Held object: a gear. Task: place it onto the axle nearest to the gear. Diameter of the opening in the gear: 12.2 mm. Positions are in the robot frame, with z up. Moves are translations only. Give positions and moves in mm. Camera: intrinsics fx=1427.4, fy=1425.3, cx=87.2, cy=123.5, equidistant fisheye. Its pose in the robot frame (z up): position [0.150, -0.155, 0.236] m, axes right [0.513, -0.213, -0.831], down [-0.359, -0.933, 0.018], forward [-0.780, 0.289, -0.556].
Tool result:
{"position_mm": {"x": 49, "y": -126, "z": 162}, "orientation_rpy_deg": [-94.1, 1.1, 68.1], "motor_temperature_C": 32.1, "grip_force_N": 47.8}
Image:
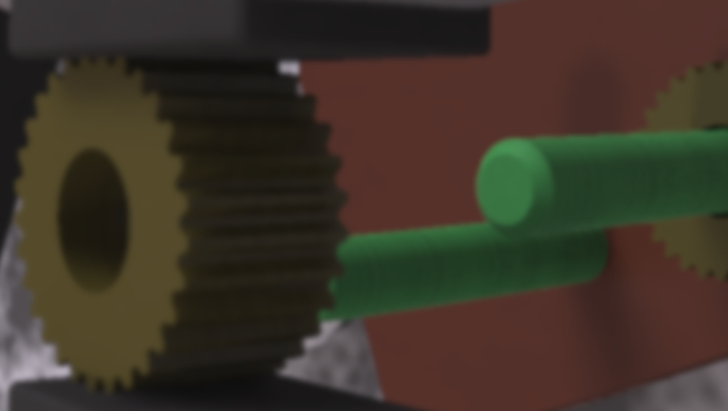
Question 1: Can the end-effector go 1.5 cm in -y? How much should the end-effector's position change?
{"x": 0, "y": -15, "z": 0}

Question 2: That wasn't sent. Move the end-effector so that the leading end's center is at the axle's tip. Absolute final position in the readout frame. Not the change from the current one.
{"x": 48, "y": -125, "z": 125}

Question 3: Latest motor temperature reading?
32.1 C
